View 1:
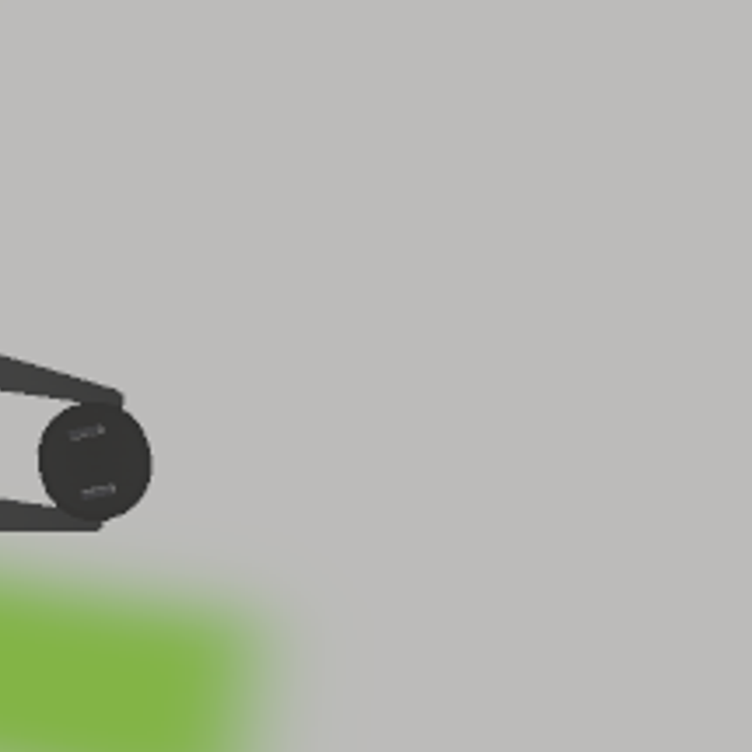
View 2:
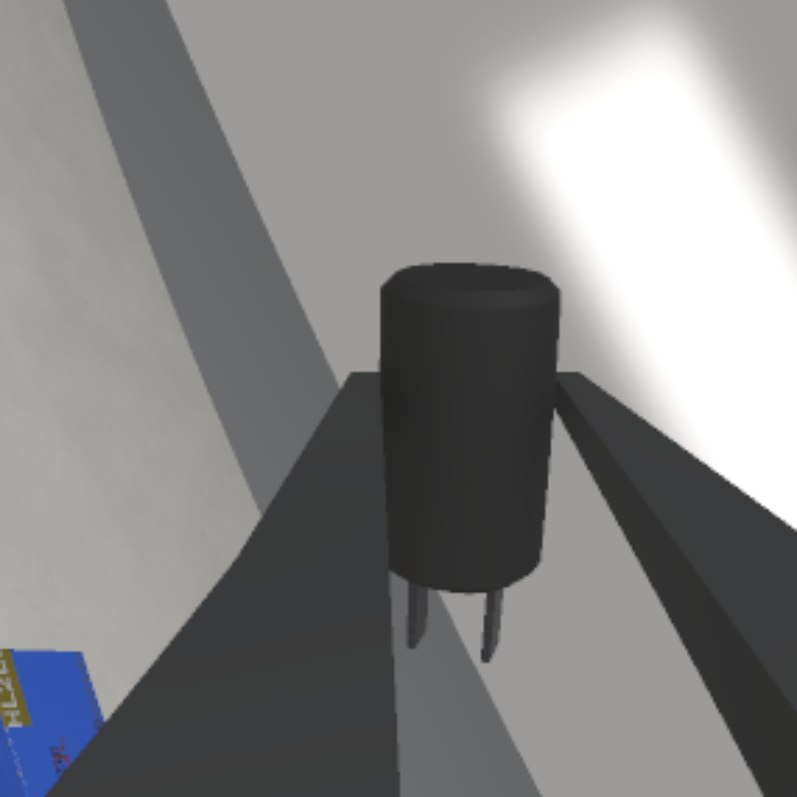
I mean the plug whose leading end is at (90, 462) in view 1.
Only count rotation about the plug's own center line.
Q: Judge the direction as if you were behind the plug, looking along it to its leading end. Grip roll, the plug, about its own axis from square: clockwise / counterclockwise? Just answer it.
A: clockwise
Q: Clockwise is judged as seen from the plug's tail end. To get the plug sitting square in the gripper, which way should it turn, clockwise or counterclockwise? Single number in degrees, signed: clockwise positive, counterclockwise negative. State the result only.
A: -21.0
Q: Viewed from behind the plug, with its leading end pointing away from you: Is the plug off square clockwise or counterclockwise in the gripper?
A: clockwise
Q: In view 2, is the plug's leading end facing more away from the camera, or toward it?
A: away
